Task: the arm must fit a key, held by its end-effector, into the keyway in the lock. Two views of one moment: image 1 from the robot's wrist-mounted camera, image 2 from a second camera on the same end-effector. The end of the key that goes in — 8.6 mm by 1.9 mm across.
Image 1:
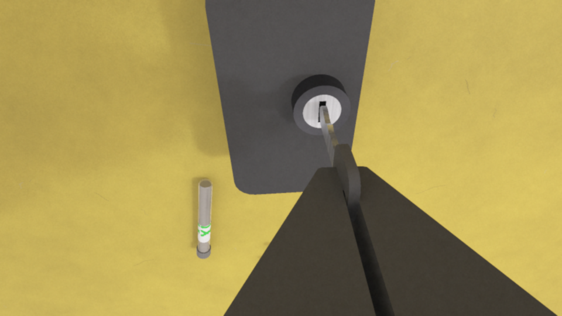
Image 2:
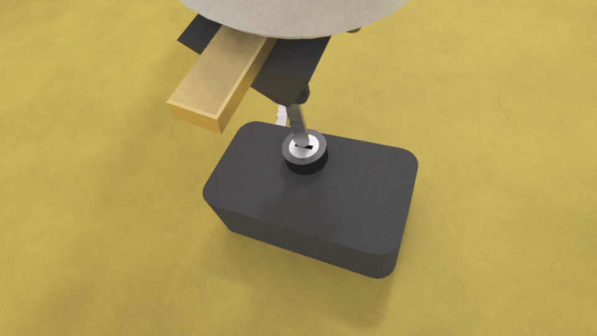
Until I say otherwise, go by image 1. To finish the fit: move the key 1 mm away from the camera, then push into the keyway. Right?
Yes. It's already straight, so go ahead.
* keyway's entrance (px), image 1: (322, 111)
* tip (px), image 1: (322, 109)
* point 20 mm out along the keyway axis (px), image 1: (331, 143)
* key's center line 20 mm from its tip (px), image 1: (331, 141)
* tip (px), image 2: (302, 145)
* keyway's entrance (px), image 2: (303, 145)
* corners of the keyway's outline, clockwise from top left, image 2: (296, 142), (313, 145), (311, 149), (294, 146)
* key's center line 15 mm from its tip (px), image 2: (296, 124)
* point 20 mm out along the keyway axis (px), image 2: (296, 117)
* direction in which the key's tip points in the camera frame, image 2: [0.18, 0.56, 0.81]
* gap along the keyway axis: 0 mm
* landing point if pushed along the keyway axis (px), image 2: (302, 145)
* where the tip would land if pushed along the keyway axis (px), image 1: (322, 109)
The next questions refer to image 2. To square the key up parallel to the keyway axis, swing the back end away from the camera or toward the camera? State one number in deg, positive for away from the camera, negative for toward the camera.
0
